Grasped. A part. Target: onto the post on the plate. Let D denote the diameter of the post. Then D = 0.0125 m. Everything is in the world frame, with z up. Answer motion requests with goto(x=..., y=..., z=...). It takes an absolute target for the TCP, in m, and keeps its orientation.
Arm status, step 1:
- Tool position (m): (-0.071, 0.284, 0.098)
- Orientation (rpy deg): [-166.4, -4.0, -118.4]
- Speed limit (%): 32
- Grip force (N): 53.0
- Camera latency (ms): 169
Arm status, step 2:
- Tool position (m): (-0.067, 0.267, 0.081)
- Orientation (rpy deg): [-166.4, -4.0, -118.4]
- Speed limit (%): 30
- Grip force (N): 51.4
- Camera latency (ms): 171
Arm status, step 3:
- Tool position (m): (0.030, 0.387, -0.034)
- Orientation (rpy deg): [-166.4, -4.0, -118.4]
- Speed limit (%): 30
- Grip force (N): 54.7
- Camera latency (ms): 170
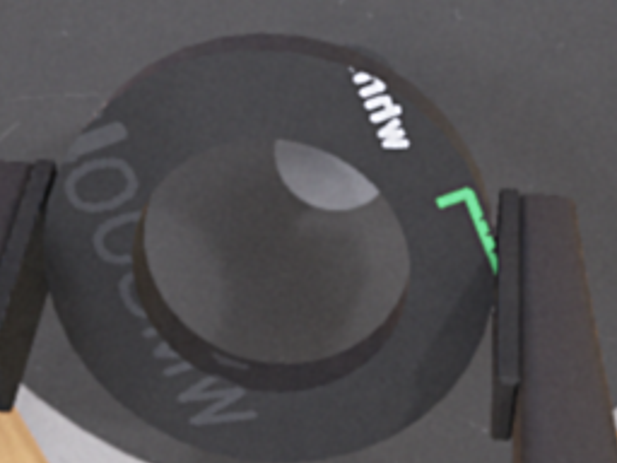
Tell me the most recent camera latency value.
170 ms
